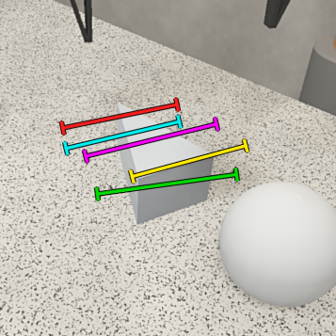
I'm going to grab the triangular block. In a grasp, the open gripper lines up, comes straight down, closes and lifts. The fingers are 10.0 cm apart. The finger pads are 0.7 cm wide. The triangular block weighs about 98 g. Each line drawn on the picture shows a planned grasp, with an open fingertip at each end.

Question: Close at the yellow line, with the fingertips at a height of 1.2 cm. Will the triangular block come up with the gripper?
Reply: No
